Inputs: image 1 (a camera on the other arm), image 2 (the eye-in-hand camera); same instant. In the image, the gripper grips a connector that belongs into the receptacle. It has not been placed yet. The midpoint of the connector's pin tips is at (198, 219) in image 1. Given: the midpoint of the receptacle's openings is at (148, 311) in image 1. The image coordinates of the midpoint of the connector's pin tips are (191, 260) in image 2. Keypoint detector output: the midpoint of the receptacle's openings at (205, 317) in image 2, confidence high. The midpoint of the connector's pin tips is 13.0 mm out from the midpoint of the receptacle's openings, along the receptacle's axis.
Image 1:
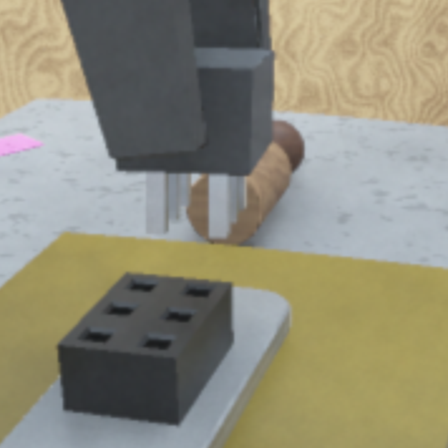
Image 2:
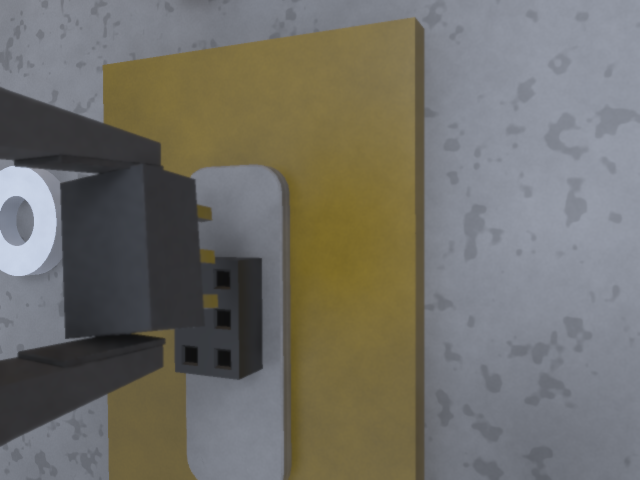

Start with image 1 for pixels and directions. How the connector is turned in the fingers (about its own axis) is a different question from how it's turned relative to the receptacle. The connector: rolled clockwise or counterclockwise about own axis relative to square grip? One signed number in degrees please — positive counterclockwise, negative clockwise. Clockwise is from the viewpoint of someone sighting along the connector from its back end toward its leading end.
8.3
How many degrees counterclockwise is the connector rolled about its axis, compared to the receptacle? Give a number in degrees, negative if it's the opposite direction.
8.3
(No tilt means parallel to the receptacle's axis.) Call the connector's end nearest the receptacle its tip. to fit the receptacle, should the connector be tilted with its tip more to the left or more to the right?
right
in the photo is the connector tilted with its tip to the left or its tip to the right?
left
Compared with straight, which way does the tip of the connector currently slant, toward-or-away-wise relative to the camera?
Toward the camera
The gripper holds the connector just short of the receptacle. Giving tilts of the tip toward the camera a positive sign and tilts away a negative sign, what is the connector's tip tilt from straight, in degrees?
+6.0°
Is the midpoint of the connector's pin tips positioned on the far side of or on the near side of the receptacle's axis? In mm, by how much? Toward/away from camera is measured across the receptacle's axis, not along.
far side, 16 mm
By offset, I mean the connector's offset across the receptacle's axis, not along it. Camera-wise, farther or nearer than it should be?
Farther
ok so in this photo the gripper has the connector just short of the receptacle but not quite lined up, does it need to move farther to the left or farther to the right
farther to the left
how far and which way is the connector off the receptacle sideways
11 mm right
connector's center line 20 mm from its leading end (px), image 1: (200, 122)
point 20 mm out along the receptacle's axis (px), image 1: (143, 214)
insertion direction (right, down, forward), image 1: [0.00, 0.84, 0.54]
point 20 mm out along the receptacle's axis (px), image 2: (162, 328)
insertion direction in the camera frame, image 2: [0.41, -0.03, 0.91]
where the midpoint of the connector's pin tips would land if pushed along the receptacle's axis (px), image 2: (217, 257)
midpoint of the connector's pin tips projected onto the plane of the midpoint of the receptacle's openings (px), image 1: (200, 277)
